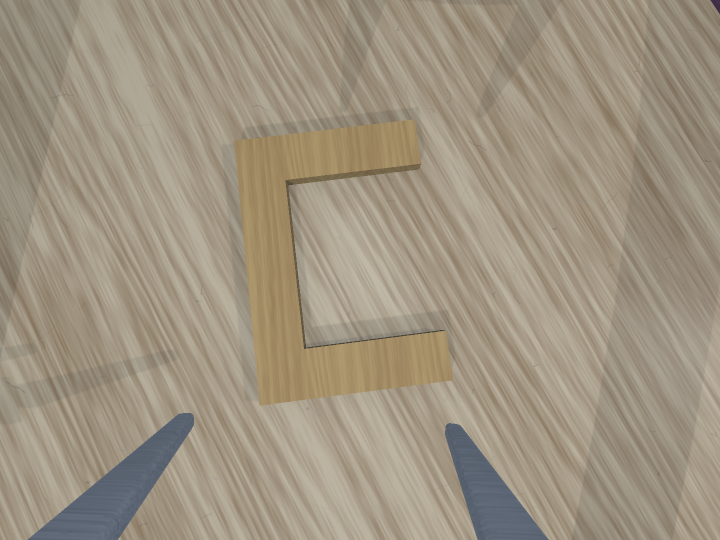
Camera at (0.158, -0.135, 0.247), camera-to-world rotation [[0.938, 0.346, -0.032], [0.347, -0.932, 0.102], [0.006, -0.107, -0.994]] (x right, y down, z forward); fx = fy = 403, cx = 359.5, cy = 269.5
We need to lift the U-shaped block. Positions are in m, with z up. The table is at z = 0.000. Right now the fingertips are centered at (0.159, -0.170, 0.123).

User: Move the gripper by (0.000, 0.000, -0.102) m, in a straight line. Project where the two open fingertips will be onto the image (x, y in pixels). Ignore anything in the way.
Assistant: (268, 371) and (405, 376)

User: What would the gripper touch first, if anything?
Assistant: Nothing
